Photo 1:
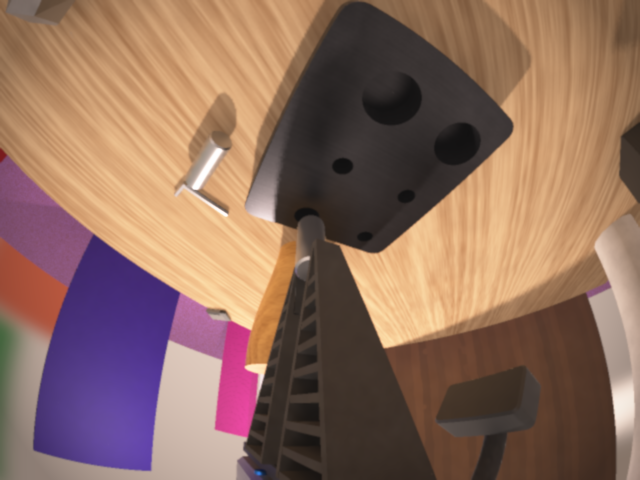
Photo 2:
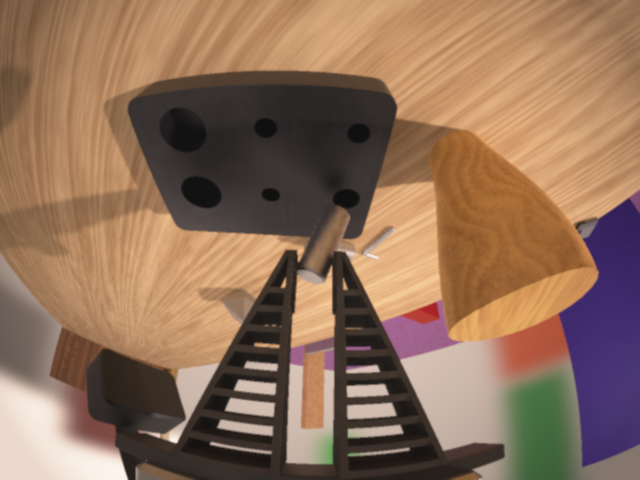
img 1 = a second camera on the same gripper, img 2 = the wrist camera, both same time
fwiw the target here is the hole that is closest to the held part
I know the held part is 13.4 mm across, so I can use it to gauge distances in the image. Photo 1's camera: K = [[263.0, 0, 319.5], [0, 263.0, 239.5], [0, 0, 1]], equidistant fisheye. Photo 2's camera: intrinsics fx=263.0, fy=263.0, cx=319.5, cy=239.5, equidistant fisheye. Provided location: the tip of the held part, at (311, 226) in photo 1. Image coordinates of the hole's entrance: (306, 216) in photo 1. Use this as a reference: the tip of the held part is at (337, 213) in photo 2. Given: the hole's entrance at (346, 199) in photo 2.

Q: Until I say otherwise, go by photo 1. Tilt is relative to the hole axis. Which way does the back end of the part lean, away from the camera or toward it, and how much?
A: Toward the camera, 20 degrees.

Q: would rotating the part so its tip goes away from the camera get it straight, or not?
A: no

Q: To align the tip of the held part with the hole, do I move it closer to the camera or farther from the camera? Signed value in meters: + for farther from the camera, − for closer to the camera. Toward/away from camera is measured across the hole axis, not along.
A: 0.005

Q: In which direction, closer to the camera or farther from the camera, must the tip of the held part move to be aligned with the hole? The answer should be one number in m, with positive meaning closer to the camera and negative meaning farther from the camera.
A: -0.005

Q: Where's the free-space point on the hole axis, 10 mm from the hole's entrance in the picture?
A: (305, 230)

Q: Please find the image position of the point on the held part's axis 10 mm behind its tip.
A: (311, 236)

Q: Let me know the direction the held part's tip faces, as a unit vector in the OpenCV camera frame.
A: [-0.03, -0.54, 0.84]

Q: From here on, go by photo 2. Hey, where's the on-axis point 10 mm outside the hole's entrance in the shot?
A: (347, 213)

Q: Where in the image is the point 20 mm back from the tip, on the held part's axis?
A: (322, 247)

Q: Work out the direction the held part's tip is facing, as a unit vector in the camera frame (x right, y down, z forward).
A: [0.35, -0.80, 0.49]

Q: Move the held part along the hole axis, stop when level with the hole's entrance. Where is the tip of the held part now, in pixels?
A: (336, 197)

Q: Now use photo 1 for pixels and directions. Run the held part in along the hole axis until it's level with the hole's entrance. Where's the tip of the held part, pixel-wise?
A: (311, 210)

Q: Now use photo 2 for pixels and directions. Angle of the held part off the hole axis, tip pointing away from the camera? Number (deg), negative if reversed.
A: -3

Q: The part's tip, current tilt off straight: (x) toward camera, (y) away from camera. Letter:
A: x
